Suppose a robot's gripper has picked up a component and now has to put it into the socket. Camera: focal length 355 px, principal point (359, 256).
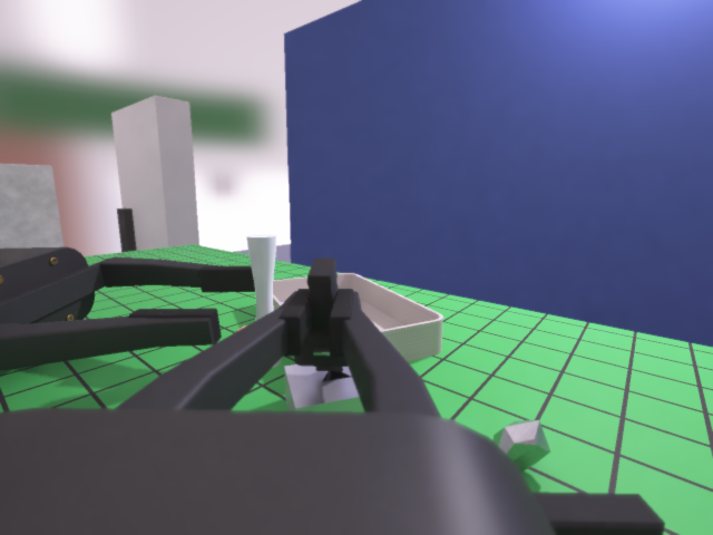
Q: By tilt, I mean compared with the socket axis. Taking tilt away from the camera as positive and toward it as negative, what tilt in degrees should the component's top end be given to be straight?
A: +14°
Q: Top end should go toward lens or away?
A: away
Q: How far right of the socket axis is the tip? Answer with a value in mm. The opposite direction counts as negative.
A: -2.2
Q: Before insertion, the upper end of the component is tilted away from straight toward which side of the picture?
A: Left
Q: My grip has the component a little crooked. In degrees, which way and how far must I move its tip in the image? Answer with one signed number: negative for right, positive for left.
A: 3°
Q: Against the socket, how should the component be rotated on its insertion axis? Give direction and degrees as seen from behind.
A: Anticlockwise 23°
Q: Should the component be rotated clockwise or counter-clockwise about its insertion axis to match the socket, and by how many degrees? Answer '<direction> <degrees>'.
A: counter-clockwise 23
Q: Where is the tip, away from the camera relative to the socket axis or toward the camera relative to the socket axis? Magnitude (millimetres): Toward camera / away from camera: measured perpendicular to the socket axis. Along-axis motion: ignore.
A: 2.4 mm away
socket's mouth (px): (335, 374)
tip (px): (330, 366)
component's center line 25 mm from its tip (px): (327, 327)
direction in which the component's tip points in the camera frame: [0.03, 0.91, 0.42]
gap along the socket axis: 3.9 mm
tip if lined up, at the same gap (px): (334, 368)
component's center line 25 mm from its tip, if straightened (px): (330, 321)
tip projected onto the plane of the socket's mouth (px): (330, 372)
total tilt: 15 degrees
